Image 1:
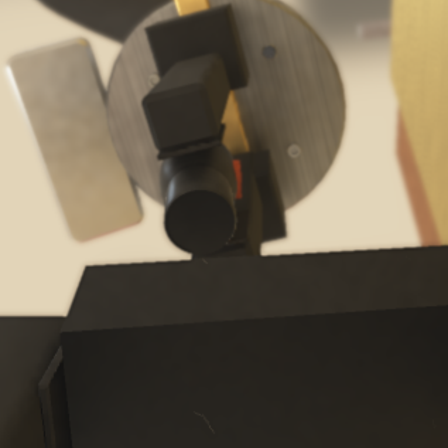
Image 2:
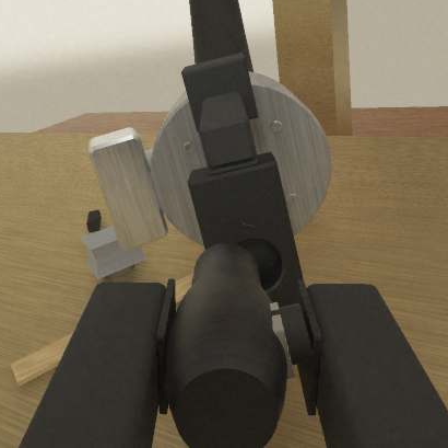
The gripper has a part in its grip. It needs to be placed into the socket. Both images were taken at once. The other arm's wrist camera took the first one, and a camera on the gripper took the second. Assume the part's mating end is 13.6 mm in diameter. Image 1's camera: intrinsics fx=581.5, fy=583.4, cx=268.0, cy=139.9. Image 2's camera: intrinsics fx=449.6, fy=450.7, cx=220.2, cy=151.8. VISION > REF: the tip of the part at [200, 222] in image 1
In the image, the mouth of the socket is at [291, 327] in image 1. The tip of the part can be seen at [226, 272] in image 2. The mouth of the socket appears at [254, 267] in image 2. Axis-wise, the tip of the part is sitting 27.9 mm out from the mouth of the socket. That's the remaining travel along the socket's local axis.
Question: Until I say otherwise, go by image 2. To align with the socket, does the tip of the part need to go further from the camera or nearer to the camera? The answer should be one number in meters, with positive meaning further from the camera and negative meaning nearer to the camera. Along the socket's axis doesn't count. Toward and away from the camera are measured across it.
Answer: 0.0115
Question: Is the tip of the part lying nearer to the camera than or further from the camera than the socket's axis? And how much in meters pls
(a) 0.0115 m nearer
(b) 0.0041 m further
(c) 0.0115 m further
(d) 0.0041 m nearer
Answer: a
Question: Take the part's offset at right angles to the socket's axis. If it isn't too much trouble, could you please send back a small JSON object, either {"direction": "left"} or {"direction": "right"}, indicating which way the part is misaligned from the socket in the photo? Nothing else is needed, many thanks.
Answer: {"direction": "left"}
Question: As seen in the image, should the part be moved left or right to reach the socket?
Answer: Right
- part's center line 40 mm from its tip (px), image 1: [198, 159]
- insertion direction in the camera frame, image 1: [0.12, 0.26, -0.96]
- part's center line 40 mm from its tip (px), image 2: [226, 411]
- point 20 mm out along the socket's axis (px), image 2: [259, 303]
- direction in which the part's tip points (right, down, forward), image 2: [0.01, -0.16, 0.99]
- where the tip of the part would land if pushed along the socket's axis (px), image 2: [226, 228]
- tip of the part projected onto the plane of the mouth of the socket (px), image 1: [202, 303]
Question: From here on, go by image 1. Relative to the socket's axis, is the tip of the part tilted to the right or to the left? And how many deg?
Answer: 0°
